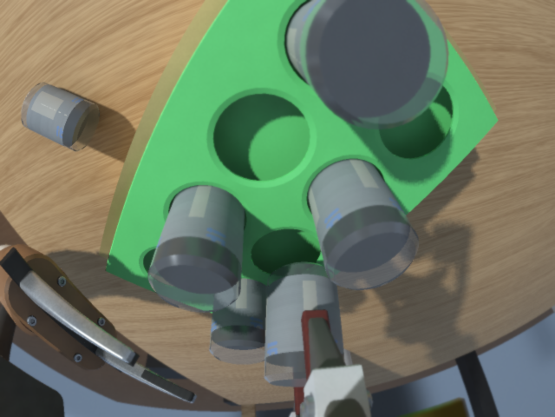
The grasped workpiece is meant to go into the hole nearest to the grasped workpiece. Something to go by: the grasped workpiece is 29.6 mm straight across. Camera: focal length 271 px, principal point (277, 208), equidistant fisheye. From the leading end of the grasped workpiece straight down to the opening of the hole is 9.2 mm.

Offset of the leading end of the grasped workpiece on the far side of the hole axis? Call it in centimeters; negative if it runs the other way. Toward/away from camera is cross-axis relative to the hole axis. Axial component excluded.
0.5

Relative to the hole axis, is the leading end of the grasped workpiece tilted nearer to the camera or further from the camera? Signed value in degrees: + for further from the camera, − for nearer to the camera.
-7
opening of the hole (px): (286, 256)
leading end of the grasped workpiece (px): (301, 277)
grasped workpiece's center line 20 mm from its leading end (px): (303, 320)
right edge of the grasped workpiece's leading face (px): (330, 275)
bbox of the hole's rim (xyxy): [250, 230, 321, 277]
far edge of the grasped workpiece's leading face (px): (303, 290)
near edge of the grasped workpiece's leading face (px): (299, 262)
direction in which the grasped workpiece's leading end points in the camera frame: [0.01, -0.72, 0.70]
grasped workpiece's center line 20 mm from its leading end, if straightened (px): (307, 317)
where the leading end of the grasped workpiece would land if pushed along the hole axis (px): (299, 261)
